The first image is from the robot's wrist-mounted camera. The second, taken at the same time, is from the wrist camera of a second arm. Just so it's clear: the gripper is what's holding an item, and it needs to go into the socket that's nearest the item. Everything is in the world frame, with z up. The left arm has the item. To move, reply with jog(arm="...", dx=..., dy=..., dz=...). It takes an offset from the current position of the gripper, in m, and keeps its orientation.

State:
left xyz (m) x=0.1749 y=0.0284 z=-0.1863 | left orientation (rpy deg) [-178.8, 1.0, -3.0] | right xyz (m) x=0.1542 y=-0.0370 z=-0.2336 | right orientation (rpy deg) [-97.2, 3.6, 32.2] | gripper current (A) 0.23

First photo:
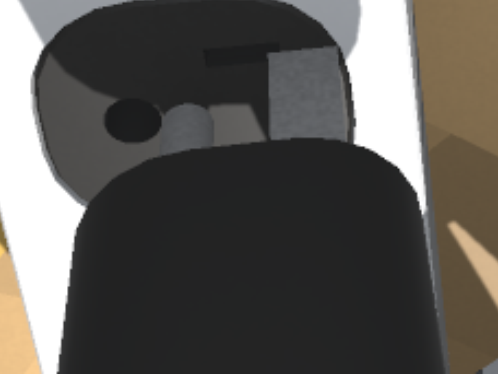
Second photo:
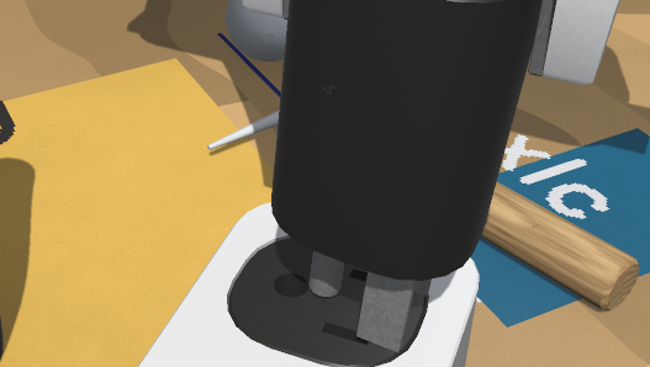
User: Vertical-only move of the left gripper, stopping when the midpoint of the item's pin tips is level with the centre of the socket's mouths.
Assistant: jog(arm="left", dx=0.0000, dy=0.0000, dz=-0.0007)
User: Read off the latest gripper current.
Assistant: 0.23 A
